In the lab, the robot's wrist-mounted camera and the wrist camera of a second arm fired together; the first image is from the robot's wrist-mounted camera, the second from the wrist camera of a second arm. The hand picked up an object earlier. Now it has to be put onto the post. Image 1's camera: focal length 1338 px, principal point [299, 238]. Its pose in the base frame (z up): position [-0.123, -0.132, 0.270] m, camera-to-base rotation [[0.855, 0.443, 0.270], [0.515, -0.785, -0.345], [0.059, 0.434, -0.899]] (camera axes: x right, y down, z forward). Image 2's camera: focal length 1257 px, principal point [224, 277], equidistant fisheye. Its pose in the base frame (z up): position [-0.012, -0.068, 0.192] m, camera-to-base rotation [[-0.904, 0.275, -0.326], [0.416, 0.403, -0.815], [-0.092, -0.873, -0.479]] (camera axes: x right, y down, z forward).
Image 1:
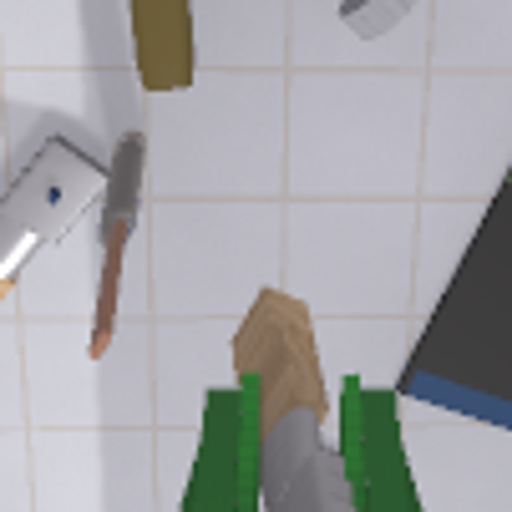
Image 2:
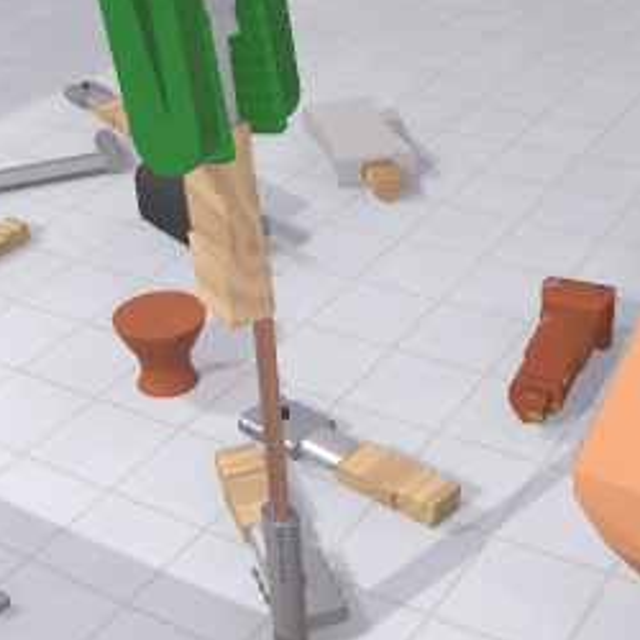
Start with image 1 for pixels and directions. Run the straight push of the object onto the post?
No. Swing the object's rear end 2.4° left, pivoting on its leading end. Turn it 2.8° clockwise, as seen from its rear end. Shift the object 25.2 mm left and 16.2 mm to the far side. Then slide it straight on.
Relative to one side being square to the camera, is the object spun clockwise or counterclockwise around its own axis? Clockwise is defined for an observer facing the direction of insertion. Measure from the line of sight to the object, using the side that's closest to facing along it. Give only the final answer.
clockwise
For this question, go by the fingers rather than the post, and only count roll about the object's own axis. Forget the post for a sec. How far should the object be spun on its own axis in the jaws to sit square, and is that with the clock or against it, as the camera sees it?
28.3 degrees against the clock
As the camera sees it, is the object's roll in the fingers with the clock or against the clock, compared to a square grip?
with the clock
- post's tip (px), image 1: [100, 345]
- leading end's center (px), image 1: [269, 322]
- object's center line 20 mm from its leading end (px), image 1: [281, 399]
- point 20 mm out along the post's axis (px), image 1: [90, 415]
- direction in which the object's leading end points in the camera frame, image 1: [-0.10, -0.44, 0.89]
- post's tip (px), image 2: [262, 316]
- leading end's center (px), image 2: [236, 307]
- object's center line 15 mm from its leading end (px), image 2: [223, 213]
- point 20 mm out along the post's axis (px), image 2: [253, 210]
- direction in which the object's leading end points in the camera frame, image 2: [0.12, 0.86, 0.50]
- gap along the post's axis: 19.4 mm
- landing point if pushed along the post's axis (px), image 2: [248, 420]
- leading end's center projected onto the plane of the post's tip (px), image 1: [264, 261]
